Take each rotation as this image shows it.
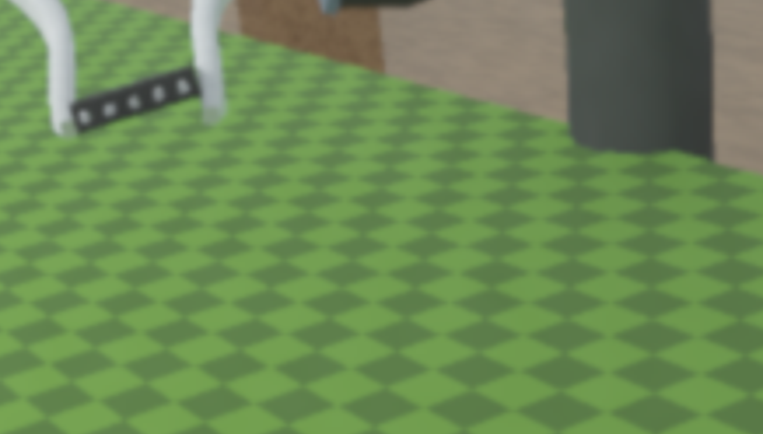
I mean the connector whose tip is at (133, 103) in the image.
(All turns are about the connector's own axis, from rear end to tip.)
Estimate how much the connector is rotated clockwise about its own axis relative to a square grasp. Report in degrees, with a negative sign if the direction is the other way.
-12

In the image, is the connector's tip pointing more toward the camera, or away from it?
toward

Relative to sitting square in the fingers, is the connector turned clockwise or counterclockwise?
counterclockwise
